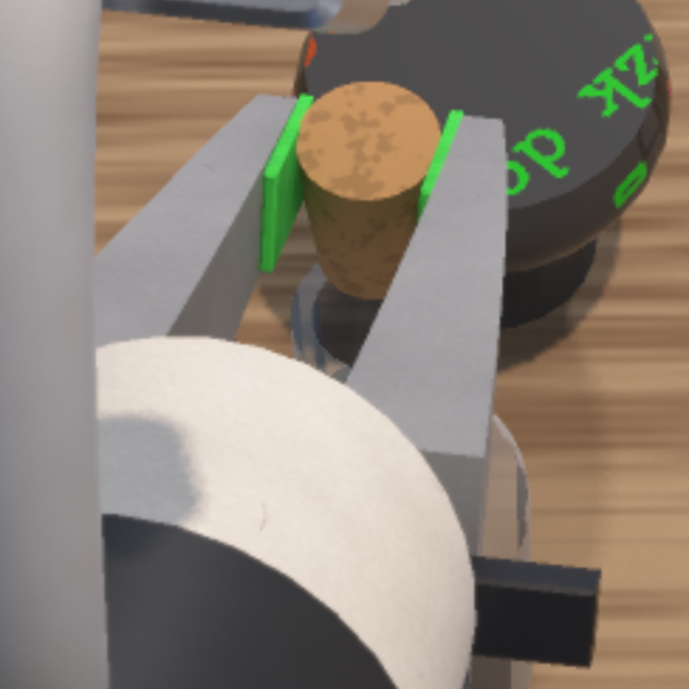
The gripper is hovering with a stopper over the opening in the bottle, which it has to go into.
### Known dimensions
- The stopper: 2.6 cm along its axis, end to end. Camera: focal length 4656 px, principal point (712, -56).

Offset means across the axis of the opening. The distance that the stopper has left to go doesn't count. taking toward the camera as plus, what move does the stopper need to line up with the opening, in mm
+0.9 mm
